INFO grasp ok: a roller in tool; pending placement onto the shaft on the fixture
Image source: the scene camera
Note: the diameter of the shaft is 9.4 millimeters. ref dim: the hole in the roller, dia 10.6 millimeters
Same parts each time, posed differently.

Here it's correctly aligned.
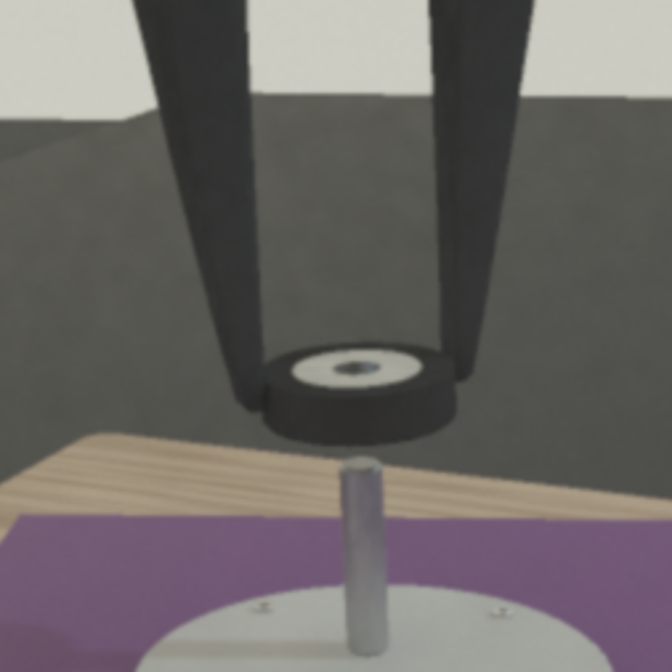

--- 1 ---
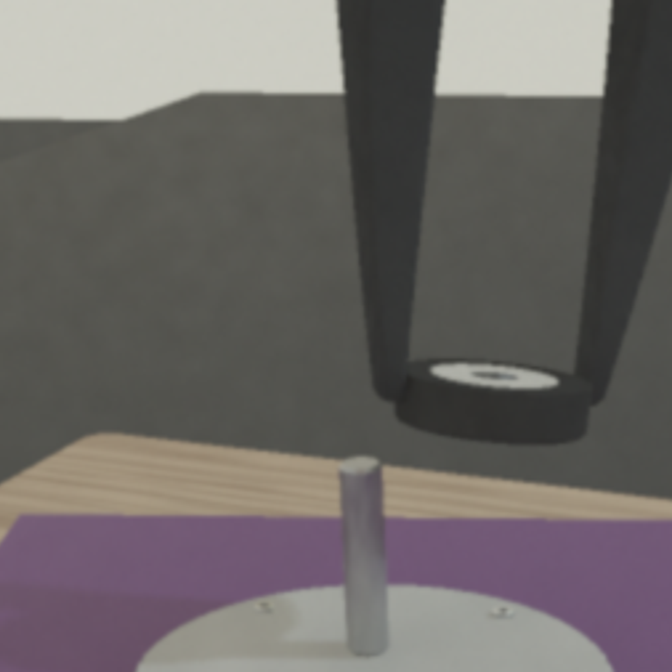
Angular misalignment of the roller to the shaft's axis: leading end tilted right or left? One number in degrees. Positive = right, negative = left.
-7.1
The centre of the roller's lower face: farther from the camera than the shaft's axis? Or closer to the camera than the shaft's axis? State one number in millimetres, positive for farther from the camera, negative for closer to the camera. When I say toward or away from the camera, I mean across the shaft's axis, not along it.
12.6
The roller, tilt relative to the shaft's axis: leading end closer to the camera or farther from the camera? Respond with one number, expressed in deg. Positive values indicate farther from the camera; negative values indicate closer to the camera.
-7.3
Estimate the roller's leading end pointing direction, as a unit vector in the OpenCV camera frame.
[-0.06, 0.98, 0.18]

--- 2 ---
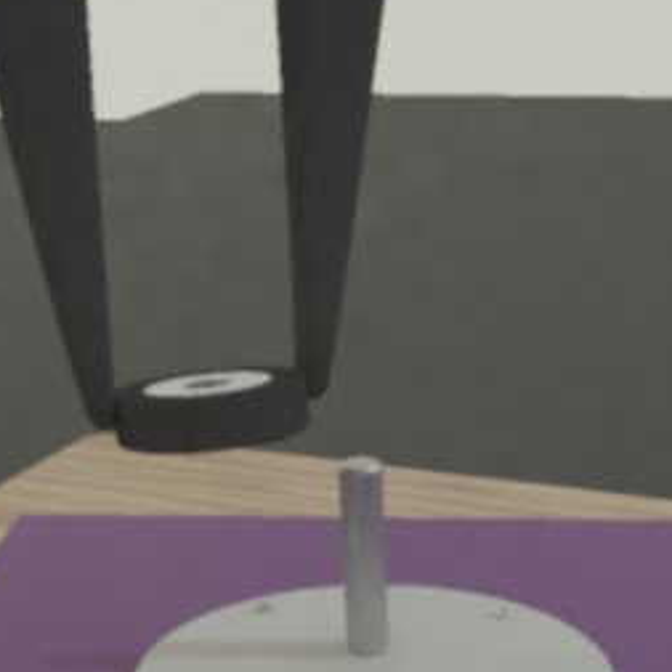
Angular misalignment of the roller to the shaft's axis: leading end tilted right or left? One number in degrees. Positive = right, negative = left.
3.0
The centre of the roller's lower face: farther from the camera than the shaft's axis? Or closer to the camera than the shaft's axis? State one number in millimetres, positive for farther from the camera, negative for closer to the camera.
-8.9
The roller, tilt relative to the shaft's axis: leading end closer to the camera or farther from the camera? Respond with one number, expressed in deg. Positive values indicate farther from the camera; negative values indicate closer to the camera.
-7.8
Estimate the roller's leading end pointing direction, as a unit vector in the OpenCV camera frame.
[0.12, 0.98, 0.14]

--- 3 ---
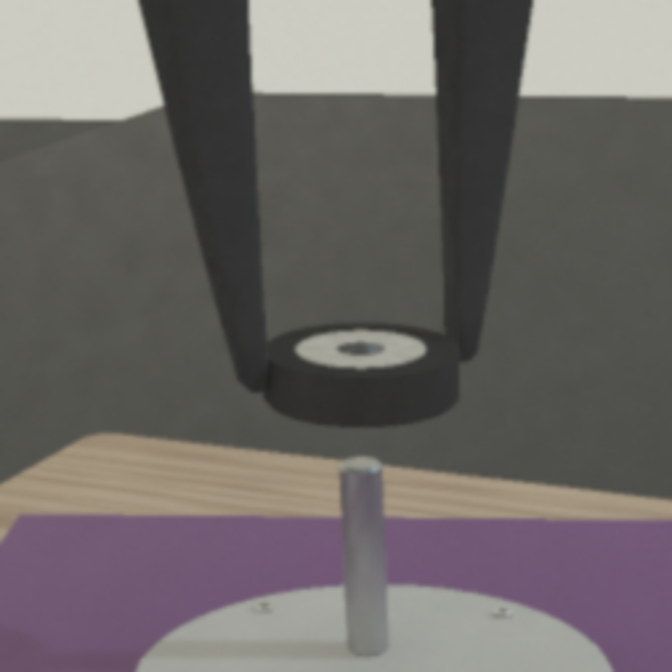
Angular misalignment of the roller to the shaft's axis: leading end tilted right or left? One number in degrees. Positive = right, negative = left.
-2.2
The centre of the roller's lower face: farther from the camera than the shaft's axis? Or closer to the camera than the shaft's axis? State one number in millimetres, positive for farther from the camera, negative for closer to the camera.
-1.4
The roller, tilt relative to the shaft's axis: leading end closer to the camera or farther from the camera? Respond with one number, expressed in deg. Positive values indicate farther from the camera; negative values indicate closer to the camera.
0.5
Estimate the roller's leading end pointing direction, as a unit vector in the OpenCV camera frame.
[0.05, 0.95, 0.30]
